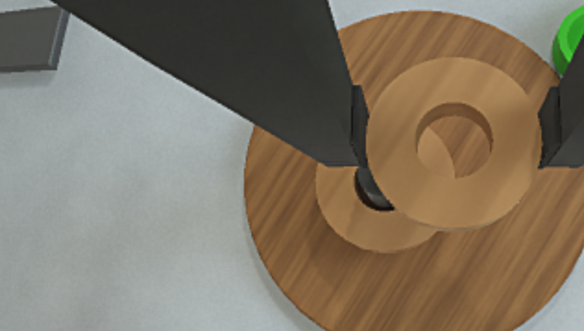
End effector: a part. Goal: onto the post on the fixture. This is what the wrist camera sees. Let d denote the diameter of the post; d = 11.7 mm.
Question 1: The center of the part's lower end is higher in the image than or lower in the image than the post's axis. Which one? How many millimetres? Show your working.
Bottom at [453, 150], post at [380, 172]
Gap along the axis ≈ 10.6 mm
Pushed straight on, it lands at [452, 160]
Its miss has a component of 11.6 px toward the top of the picture
Scale that way ≈ 3.99 px/mm
Offset = 11.6 / 3.99 = 2.9 mm
Answer: 2.9 mm higher
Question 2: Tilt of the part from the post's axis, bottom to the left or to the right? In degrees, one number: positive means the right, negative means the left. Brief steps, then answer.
Bottom at [453, 150]
10 mm back along its center line: [453, 140]
If it were straight, that would be at [455, 140]
The difference has a component of 1.7 px to the left
At about 4.71 px/mm, that's 1.7 / 4.71 = 0.4 mm
Its top leans asin(0.4 / 10) = 2° that way, so its bottom points to the right
Answer: 2
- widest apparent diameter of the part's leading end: 163 px
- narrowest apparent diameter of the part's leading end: 157 px
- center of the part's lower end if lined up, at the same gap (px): [377, 163]
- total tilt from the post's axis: 2 deg
